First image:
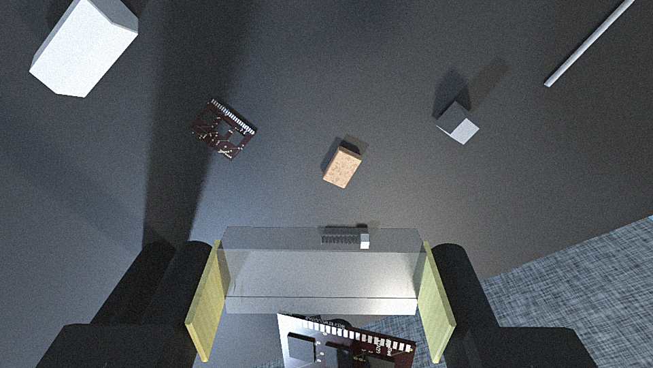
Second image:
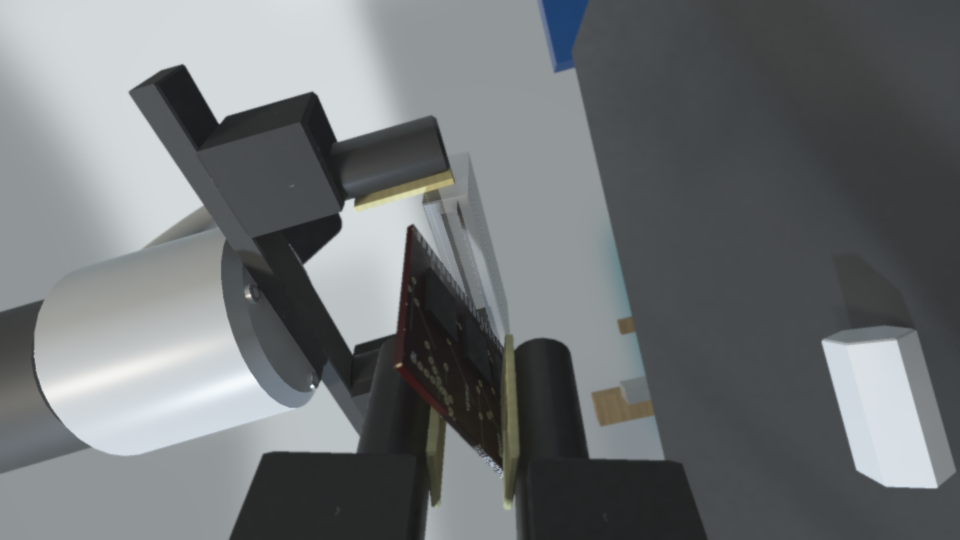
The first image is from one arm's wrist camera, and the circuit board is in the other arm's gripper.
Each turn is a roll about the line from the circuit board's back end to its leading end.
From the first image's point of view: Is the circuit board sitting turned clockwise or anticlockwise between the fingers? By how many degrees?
30 degrees clockwise

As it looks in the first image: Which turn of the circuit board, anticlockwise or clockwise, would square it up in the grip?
Anticlockwise

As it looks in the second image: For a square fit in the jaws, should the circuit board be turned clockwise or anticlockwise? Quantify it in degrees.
30 degrees clockwise

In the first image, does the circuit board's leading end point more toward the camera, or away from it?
Toward
